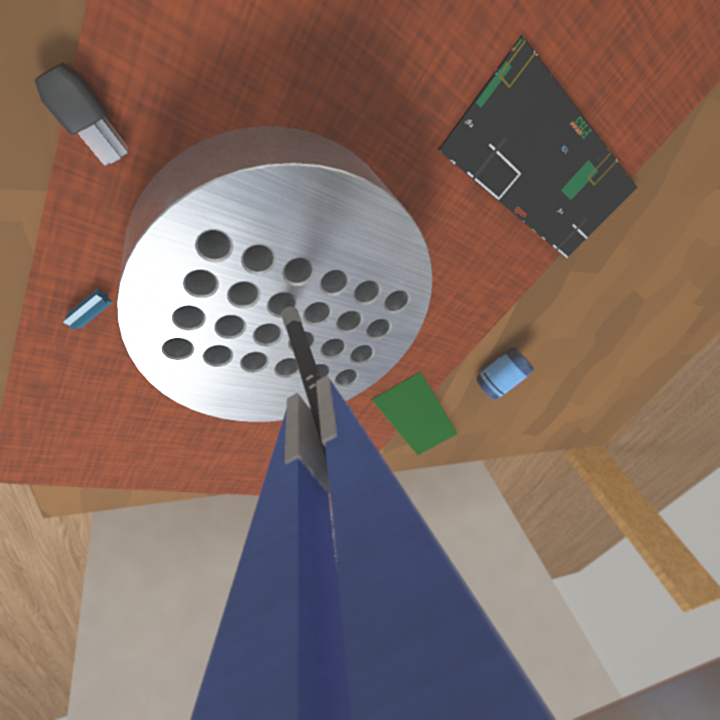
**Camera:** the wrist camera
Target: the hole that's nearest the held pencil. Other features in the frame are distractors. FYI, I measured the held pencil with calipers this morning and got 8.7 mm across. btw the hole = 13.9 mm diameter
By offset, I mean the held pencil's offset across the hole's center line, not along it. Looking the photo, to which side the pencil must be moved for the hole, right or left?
Left

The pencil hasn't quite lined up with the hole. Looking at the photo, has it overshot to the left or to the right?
It has overshot to the right.

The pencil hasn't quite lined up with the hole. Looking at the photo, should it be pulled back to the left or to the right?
It should be pulled back to the left.

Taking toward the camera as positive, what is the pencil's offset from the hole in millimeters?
-1.2 mm

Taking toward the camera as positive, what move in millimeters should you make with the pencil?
1.2 mm

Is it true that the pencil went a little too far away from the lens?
Yes
